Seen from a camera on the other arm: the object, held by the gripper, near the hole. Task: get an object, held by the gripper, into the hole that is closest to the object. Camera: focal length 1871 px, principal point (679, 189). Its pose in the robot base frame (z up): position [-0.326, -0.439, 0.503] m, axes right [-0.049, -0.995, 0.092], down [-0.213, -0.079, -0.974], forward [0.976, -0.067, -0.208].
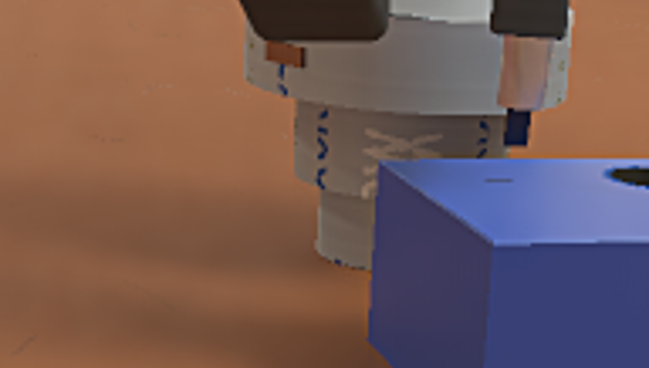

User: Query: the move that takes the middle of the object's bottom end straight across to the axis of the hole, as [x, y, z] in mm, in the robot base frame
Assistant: [1.1, 2.1, 0.0]
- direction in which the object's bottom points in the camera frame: [-0.14, 0.97, 0.21]
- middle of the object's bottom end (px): (514, 146)
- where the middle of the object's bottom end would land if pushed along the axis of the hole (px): (512, 182)

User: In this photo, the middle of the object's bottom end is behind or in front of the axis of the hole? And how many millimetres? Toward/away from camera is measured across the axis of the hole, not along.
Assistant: Hard to tell from this view: probably between 9 mm in front and 1 mm behind. A closer look or another angle would help.

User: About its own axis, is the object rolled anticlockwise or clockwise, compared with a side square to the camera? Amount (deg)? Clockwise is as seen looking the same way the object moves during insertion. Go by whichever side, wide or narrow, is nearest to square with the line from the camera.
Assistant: Unclear from this view: probably between 9° clockwise and 55° anticlockwise. I'd look again from closer, or from another side.

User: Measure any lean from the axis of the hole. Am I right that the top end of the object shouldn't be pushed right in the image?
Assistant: Yes

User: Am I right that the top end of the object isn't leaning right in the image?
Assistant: No
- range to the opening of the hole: 28.1 cm
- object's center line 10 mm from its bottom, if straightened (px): (519, 80)

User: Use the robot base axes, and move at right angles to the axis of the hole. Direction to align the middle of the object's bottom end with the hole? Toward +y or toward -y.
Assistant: +y

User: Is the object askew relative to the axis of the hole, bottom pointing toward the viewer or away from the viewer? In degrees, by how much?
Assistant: Hard to tell from this view: probably between 21° toward and 13° away. A closer look or another angle would help.

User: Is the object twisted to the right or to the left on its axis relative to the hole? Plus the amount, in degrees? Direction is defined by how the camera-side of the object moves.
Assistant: Hard to tell from this view: probably between 37° left and 27° right. I'd look again from closer, or from another side.
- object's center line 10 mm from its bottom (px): (523, 80)

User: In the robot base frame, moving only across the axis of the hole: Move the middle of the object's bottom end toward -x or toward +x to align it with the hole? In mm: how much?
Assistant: Hard to tell from this view: probably between 2 mm -x and 9 mm +x. A closer look or another angle would help.
